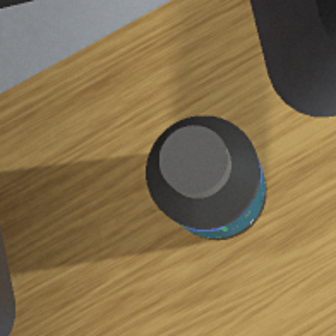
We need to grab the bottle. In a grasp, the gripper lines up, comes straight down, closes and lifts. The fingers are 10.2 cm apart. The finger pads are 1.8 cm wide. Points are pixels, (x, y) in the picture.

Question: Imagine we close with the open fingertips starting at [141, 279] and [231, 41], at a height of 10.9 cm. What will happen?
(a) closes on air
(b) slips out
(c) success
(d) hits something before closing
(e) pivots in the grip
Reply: a
